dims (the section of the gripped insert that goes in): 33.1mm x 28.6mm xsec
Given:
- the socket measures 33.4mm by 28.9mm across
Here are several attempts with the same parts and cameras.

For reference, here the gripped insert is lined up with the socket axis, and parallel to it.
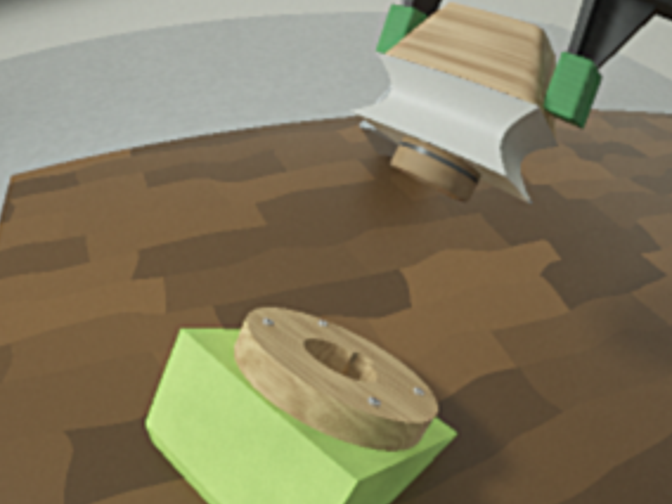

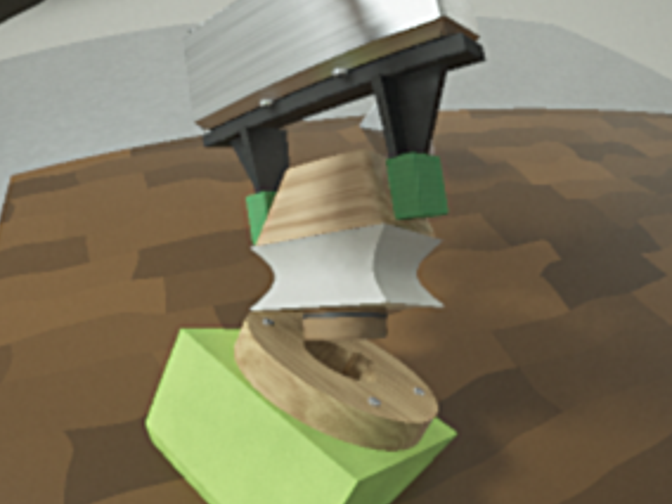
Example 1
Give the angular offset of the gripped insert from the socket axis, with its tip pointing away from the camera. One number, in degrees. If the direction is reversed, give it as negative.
-15

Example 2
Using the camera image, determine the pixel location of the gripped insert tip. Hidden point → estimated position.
(345, 339)

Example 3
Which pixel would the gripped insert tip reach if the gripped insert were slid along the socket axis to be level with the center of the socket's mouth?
(334, 360)

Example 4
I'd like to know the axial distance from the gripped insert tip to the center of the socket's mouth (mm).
8.4 mm

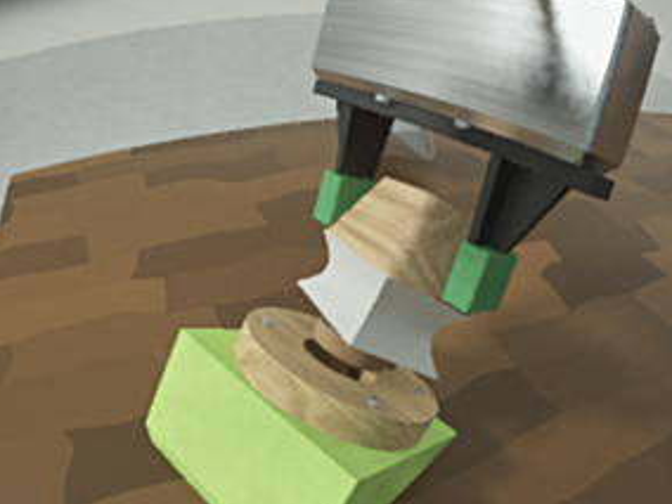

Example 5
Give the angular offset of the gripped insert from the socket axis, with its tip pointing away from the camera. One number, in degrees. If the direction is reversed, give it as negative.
-3

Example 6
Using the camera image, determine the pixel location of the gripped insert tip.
(347, 351)

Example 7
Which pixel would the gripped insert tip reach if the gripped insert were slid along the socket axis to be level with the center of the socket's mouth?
(344, 359)

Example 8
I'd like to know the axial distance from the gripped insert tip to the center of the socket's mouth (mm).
3.0 mm

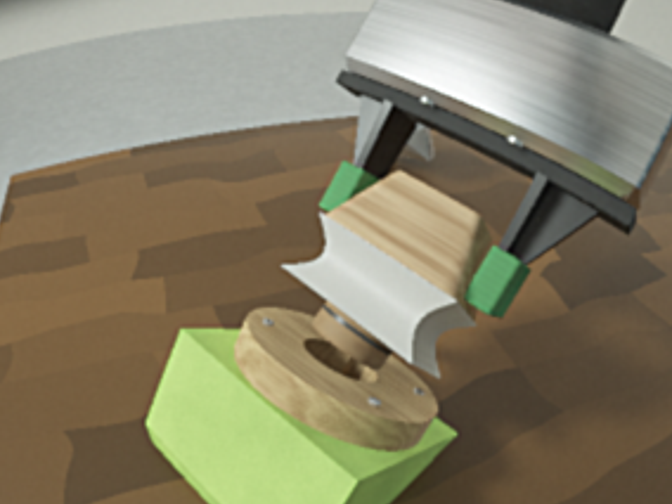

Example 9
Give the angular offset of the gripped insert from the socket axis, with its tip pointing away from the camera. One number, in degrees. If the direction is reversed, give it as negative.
-11

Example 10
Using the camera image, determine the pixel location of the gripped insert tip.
(344, 347)

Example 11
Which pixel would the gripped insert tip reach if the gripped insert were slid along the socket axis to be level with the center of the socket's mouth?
(338, 360)

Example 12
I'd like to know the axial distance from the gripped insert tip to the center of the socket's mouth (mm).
5.3 mm

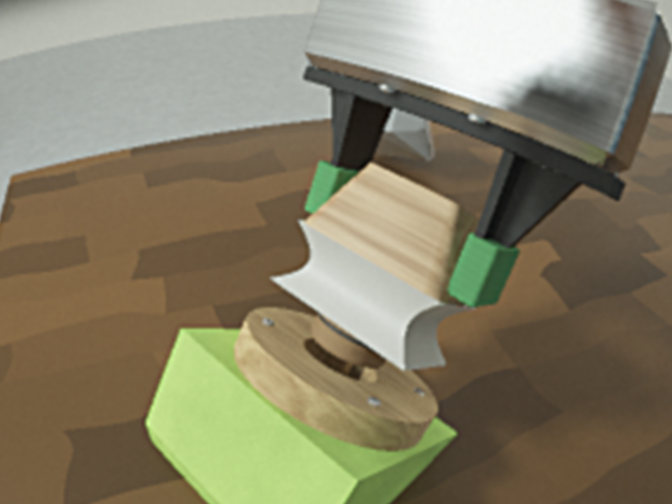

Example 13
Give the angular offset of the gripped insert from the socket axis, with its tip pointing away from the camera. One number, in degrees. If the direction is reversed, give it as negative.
0

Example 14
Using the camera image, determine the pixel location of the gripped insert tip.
(346, 348)

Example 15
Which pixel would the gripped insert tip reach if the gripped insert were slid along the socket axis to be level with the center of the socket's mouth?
(340, 359)

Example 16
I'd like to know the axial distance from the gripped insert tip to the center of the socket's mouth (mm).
4.7 mm

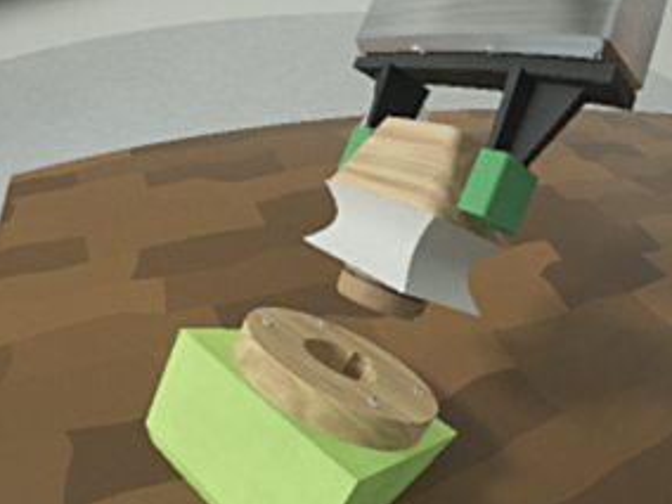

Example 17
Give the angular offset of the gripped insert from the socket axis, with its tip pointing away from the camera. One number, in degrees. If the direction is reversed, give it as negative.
-2

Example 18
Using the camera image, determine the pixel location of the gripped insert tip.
(375, 303)

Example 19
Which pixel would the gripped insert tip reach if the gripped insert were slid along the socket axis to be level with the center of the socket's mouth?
(344, 364)

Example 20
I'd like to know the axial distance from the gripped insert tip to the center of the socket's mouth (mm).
24.0 mm

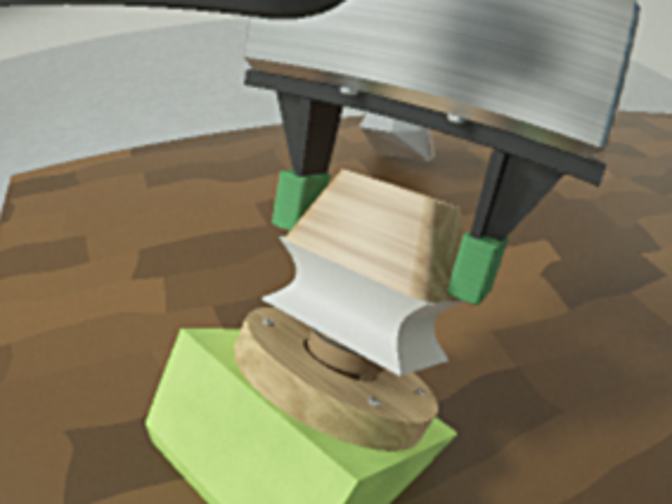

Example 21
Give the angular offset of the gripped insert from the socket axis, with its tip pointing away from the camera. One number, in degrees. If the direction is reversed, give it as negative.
3

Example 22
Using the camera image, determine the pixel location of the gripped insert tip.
(346, 356)

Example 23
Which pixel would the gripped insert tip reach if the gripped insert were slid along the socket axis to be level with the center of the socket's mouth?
(343, 362)

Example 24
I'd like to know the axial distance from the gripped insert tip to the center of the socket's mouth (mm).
2.3 mm

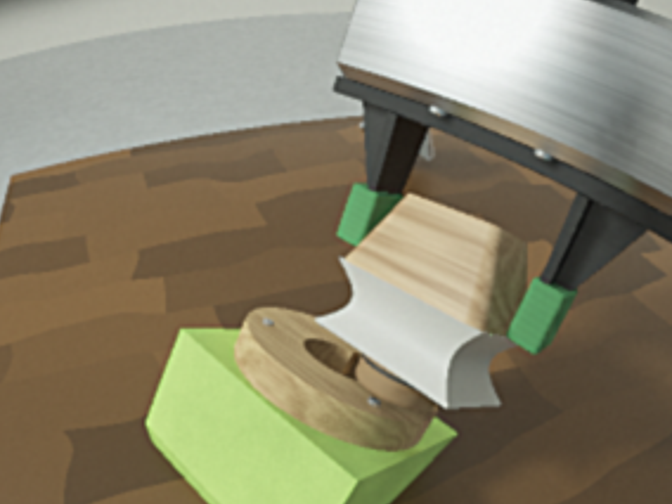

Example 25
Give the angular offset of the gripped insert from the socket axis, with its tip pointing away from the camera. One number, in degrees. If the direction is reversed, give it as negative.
-2

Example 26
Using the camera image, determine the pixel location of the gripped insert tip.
(394, 390)

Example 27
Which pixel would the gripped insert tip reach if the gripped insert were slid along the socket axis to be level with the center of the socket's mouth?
(390, 397)

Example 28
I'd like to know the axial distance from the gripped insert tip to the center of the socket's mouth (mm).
3.0 mm
